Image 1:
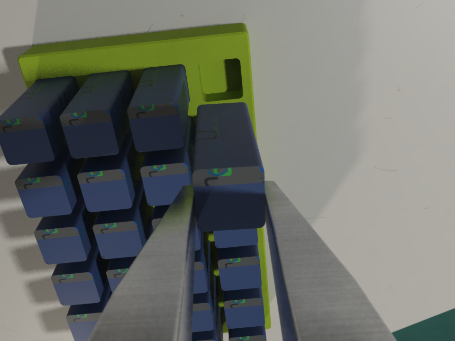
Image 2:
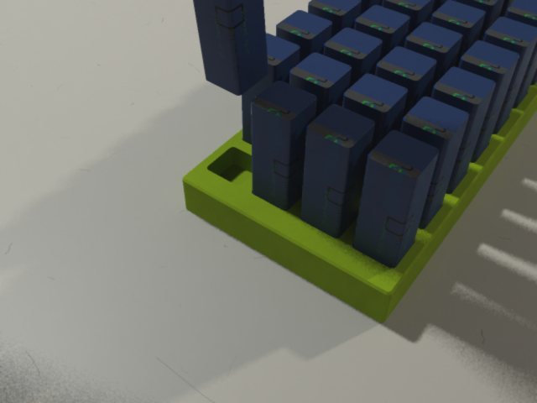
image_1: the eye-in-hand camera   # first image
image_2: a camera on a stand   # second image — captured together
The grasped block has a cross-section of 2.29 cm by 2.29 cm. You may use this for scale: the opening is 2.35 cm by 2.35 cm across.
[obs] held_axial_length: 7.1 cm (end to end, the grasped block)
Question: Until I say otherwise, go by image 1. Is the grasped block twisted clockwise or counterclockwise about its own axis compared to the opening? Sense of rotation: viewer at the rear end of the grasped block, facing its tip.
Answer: clockwise
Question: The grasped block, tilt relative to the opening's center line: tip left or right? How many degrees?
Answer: 1 degree left
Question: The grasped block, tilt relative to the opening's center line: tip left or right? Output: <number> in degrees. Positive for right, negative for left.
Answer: -1
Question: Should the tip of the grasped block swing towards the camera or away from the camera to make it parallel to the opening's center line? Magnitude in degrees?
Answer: 5 degrees towards
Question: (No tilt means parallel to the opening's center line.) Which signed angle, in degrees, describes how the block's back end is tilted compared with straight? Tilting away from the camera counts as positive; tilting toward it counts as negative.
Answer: -5°
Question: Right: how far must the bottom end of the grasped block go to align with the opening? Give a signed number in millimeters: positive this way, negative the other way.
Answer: -0.1
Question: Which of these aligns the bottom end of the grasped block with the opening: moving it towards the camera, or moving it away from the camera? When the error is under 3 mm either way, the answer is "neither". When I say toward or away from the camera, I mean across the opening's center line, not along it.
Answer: towards
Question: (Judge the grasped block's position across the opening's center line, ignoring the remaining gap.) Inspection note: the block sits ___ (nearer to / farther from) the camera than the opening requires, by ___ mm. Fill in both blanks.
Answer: Farther from, 3.8 mm
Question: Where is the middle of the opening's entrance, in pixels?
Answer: [220, 80]
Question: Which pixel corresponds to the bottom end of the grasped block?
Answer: [223, 127]
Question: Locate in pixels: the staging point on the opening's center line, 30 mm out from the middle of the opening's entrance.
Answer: [221, 99]
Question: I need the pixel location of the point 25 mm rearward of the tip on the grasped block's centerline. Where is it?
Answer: [225, 147]
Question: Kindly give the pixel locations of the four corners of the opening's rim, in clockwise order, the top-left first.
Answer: [197, 62], [239, 57], [243, 98], [202, 102]
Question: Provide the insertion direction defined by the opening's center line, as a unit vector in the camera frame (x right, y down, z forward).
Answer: [-0.03, -0.49, 0.87]
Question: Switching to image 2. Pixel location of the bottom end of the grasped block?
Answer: [237, 75]
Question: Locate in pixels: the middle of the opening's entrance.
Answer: [235, 165]
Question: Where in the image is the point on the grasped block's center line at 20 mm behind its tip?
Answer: [233, 40]
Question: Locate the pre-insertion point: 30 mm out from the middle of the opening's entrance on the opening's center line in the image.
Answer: [233, 121]
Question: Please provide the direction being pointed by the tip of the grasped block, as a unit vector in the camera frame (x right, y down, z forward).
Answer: [0.06, 0.66, 0.75]
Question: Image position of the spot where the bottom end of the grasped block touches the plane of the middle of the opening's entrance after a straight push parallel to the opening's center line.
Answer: [240, 161]
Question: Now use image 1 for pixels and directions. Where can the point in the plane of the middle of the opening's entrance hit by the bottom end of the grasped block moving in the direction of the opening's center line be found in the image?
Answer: [221, 87]
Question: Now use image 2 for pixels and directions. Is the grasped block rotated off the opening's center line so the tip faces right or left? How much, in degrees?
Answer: 4 degrees right
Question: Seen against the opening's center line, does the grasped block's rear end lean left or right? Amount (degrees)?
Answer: 4 degrees left
